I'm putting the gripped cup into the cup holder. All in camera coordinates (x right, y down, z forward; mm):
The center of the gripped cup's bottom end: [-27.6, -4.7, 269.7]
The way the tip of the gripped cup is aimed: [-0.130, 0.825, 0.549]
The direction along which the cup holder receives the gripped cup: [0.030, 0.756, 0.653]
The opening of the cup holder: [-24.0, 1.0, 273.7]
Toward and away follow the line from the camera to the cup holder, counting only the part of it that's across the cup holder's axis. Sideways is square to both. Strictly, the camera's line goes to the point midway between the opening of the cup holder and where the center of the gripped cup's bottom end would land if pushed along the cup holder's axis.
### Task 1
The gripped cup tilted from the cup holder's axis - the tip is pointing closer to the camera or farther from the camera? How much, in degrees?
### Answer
closer, 6 degrees
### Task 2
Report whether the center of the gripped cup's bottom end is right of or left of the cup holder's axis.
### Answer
left
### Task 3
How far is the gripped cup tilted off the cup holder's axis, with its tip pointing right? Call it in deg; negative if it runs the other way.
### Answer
-10
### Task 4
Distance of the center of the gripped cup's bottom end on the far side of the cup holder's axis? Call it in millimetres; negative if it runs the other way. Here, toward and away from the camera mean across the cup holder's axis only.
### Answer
1
